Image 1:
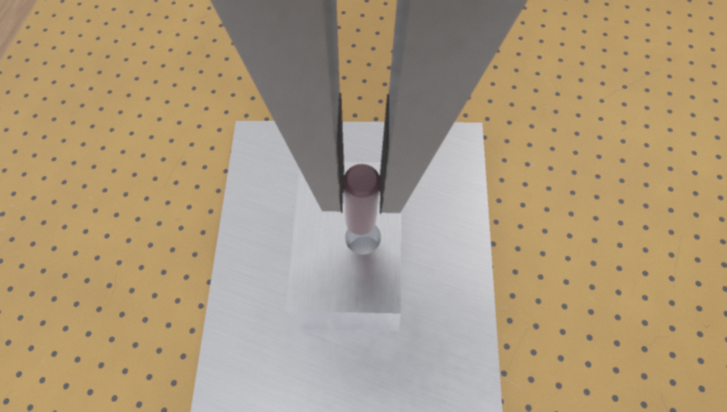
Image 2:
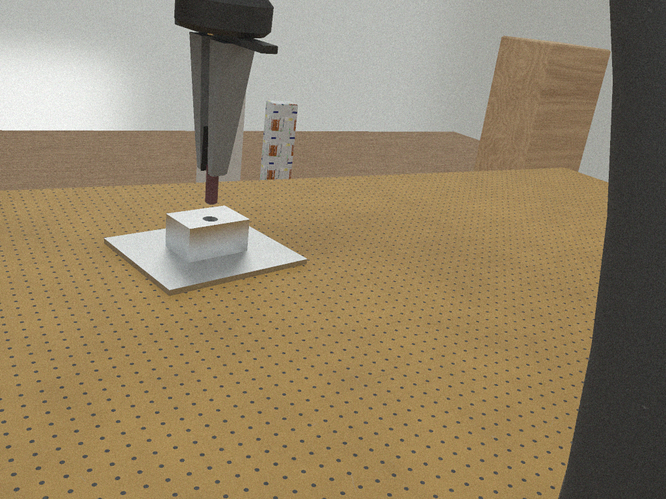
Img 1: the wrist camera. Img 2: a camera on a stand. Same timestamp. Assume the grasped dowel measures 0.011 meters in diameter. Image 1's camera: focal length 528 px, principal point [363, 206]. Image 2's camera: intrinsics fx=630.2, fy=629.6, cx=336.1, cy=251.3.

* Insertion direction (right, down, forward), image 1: [0.04, 0.41, 0.91]
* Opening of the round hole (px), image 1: [362, 237]
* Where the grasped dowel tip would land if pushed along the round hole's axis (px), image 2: [210, 218]
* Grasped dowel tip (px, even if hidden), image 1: [360, 221]
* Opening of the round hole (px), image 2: [210, 218]
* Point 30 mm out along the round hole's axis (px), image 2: [211, 186]
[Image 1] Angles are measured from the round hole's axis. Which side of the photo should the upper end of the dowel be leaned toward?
The left.
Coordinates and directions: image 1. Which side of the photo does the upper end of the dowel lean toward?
The right.
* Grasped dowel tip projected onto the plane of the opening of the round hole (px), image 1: [362, 236]
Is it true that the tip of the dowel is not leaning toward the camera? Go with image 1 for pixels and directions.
Yes
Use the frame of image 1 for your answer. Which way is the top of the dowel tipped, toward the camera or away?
toward
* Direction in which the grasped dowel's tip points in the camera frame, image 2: [-0.13, 0.89, 0.43]
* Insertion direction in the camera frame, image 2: [-0.12, 0.92, 0.37]
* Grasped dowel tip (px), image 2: [211, 202]
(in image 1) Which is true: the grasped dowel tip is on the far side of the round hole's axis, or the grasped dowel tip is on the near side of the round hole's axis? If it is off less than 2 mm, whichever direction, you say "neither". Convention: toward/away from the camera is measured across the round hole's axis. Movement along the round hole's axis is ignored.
neither
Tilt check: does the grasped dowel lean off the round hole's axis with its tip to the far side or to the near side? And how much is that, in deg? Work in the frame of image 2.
Far side, 4°
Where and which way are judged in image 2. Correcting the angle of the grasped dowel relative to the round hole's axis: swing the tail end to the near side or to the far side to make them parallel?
Far side
